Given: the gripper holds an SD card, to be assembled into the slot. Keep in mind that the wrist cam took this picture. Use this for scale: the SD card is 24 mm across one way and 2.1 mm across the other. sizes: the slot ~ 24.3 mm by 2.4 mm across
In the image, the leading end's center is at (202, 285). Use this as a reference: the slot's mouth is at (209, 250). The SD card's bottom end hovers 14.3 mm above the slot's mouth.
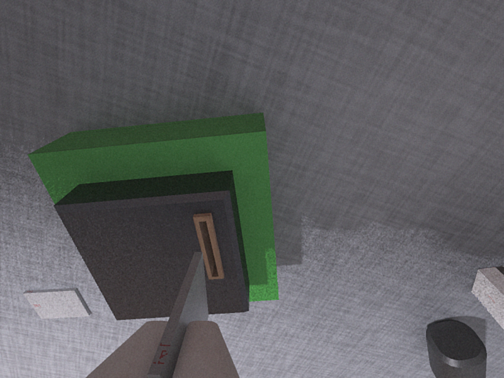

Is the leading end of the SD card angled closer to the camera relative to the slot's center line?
No
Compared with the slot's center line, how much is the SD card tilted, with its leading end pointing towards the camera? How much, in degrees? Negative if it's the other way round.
-4.3
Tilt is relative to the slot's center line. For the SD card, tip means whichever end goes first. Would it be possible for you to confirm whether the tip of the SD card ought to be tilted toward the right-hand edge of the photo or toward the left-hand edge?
It ought to be tilted toward the left-hand edge.
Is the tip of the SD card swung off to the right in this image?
Yes.
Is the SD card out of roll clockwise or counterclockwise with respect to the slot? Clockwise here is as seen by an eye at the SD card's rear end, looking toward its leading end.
Clockwise
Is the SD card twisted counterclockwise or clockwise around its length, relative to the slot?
Clockwise
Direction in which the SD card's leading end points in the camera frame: [0.05, -0.41, 0.91]
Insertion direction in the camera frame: [0.00, -0.49, 0.87]
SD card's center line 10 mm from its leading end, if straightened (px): (195, 317)
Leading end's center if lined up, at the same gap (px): (202, 285)
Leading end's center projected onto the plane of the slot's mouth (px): (209, 251)
